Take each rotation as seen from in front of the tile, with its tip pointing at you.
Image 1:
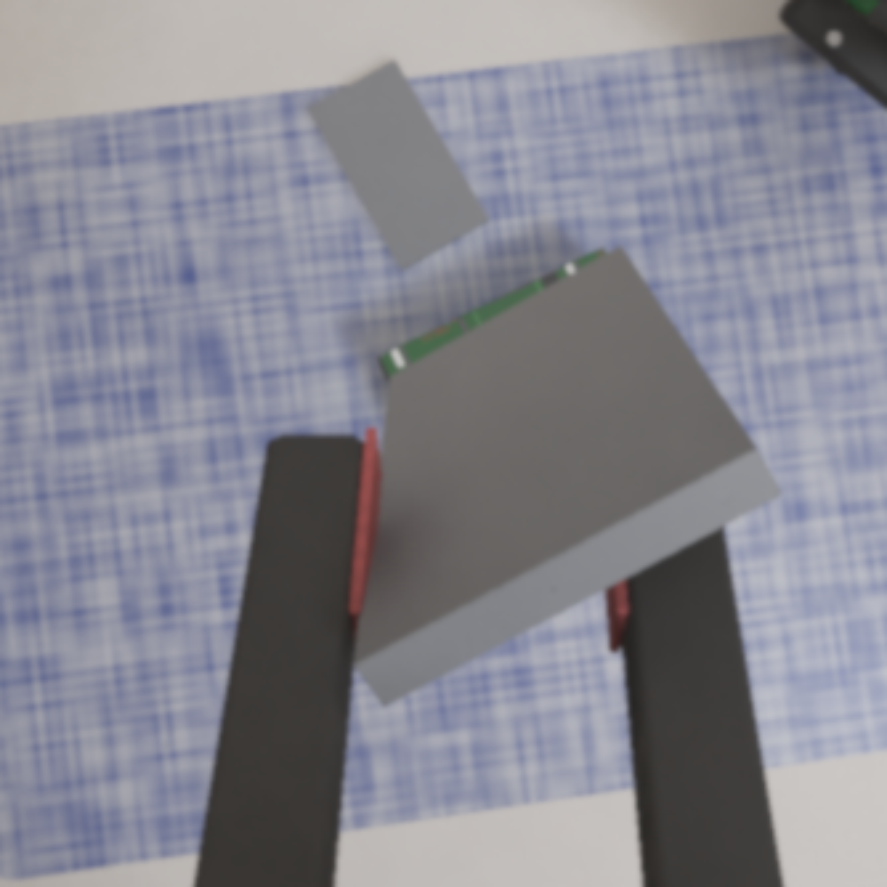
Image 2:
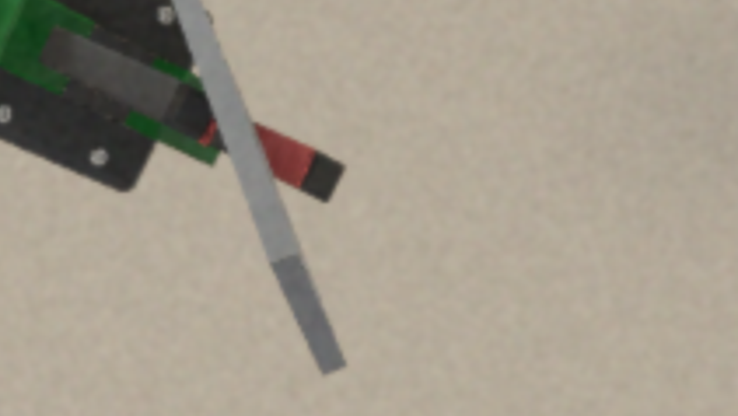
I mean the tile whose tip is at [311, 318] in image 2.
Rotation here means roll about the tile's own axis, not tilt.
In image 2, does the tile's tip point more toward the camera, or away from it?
Toward
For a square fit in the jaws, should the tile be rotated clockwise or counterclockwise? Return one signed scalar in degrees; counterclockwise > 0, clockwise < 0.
30
